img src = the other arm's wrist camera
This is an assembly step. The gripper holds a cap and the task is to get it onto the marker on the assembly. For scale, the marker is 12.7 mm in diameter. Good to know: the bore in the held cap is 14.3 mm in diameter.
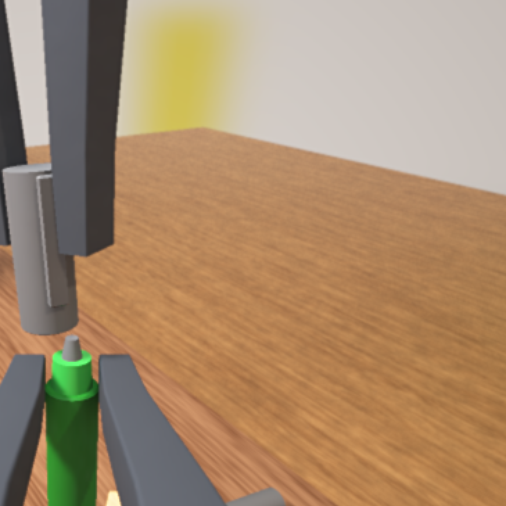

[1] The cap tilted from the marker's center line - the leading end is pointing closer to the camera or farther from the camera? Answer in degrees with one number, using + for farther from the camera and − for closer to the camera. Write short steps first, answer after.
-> Leading end at [50, 323]
30 mm back along its center line: [40, 225]
If it were straight, that would be at [48, 225]
The difference has a component of 0.2 px farther from the camera
At about 0.83 px/mm, that's 0.2 / 0.83 = 0.2 mm
Its tail end leans asin(0.2 / 30) = 0° that way
Answer: 0

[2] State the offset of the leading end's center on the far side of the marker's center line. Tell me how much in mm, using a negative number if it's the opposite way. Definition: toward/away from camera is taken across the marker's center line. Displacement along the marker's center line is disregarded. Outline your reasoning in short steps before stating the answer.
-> Leading end at [50, 323], marker at [72, 337]
Gap along the axis ≈ 0.8 mm
Pushed straight on, it lands at [50, 326]
Its miss has a component of 11.9 px farther from the camera
Scale that way ≈ 1.4 px/mm
Offset = 11.9 / 1.4 = 8.5 mm
Answer: 8.5

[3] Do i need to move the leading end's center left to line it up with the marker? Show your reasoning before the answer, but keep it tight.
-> Leading end at [50, 323], marker at [72, 337]
Gap along the axis ≈ 0.8 mm
Pushed straight on, it lands at [50, 326]
Its miss has a component of 21.9 px left
Scale that way ≈ 3.37 px/mm
Offset = 21.9 / 3.37 = 6.5 mm
Answer: no

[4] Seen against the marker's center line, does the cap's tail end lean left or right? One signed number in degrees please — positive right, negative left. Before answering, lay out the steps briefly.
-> Leading end at [50, 323]
30 mm back along its center line: [40, 225]
If it were straight, that would be at [48, 225]
The difference has a component of 7.6 px left
At about 3.56 px/mm, that's 7.6 / 3.56 = 2.1 mm
Its tail end leans asin(2.1 / 30) = 4° that way, so its leading end points right
Answer: -4

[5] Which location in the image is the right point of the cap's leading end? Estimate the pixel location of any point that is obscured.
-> [78, 321]

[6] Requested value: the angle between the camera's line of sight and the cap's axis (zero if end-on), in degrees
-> 67

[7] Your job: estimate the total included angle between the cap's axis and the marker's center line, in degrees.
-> 4
